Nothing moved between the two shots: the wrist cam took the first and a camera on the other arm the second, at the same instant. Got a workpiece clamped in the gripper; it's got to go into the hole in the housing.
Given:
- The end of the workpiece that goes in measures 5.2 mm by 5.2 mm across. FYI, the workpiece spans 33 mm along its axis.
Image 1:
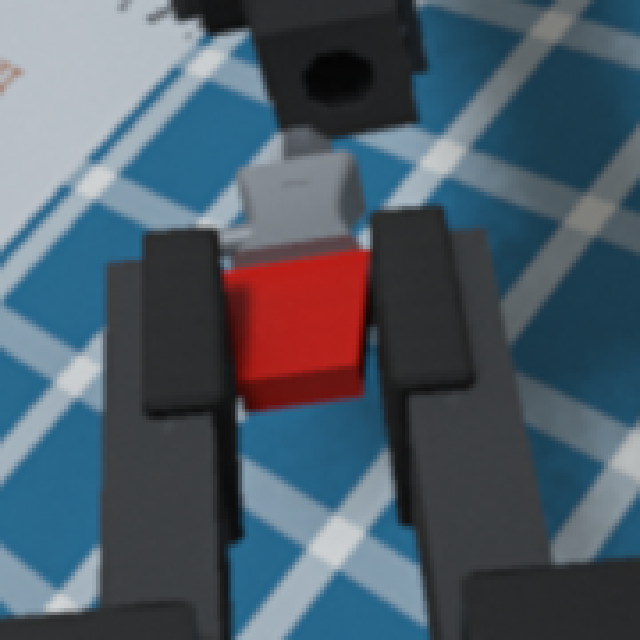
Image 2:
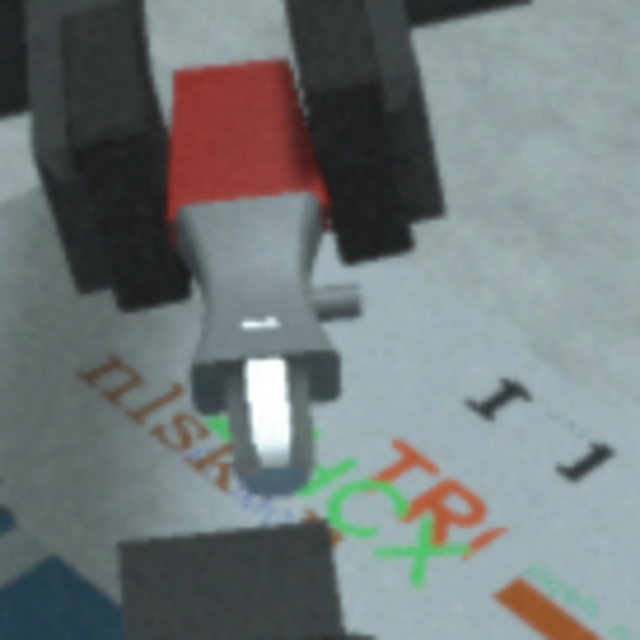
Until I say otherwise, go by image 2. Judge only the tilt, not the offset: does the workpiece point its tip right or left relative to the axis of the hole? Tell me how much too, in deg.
1° left

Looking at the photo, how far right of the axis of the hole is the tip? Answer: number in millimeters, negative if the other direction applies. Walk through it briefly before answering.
Tip at (277, 482), hole at (230, 593)
Gap along the axis ≈ 8.2 mm
Pushed straight in, it lands at (290, 589)
Its miss has a component of 61.0 px right
Scale that way ≈ 16.71 px/mm
Offset = 61.0 / 16.71 = 3.7 mm
Answer: 3.7

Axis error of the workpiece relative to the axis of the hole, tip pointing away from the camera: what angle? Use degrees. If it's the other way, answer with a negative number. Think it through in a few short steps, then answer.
Tip at (277, 482)
30 mm back along its center line: (236, 108)
If it were straight, that would be at (234, 154)
The difference has a component of 48.6 px toward the camera
At about 10.51 px/mm, that's 48.6 / 10.51 = 4.6 mm
Its back end leans asin(4.6 / 30) = 9° that way, so its tip points away from the camera
Answer: 9
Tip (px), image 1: (301, 148)
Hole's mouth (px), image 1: (338, 81)
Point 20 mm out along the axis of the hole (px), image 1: (353, 230)
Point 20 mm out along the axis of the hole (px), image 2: (203, 347)
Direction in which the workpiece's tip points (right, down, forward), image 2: [0.09, 0.82, -0.57]
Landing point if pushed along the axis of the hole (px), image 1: (297, 90)

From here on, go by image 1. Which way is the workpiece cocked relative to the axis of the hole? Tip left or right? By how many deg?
2° right

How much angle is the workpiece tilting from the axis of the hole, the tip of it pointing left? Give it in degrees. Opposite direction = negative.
-2

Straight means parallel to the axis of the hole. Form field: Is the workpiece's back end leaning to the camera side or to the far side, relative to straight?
The back end leans 9° to the camera side.
